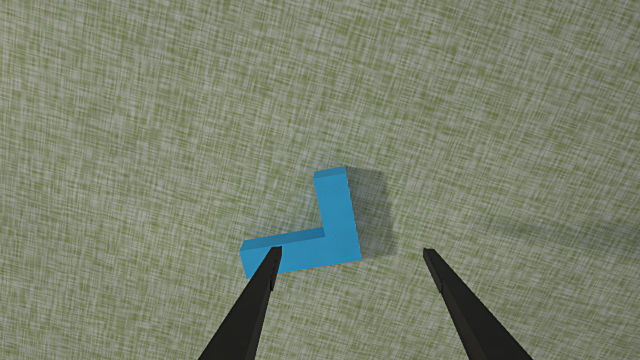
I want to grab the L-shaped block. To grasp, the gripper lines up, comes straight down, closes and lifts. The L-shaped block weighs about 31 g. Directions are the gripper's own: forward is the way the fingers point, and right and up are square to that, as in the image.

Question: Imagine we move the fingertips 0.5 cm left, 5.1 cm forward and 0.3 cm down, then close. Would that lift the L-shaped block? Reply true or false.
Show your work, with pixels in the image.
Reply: Open fingertips: (283, 214) and (394, 215)
Their height above the table: 2.5 cm
Way in: clear.
Between the pads: nothing. They close 0.9 cm short of it.
Answer: false

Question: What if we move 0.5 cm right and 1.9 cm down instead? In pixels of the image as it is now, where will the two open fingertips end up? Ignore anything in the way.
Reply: (292, 287) and (429, 289)

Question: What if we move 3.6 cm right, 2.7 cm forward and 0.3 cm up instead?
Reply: (357, 222) and (482, 223)
